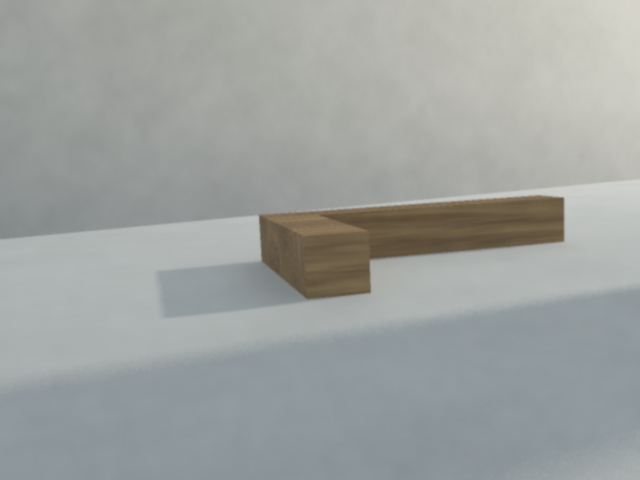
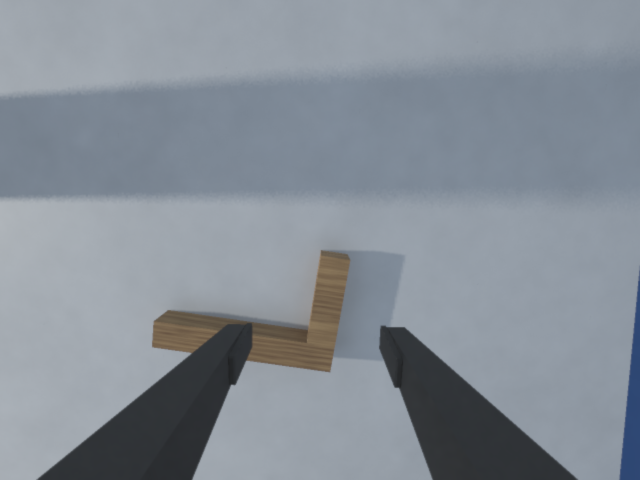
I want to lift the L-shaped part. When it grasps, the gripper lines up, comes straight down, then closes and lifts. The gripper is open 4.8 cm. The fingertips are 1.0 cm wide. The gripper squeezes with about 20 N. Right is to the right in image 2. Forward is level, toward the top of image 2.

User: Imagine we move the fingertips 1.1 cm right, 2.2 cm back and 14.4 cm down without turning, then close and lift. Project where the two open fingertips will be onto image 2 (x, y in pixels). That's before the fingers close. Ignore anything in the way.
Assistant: (303, 277) and (356, 278)

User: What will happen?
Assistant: It's held firmly, and lifts cleanly.

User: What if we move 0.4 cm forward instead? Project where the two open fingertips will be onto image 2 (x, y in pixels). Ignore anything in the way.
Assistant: (252, 324) and (379, 326)

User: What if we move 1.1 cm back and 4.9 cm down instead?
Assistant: (274, 309) and (359, 311)

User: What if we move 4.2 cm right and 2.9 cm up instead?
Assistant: (381, 386) and (554, 389)

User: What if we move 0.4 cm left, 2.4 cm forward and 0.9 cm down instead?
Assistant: (245, 267) and (367, 269)

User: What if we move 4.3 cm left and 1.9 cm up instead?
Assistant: (98, 364) and (253, 367)

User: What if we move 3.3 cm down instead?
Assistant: (268, 301) and (365, 302)

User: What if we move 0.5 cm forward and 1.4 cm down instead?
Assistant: (260, 306) and (372, 308)

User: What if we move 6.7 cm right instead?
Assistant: (429, 334) and (555, 336)
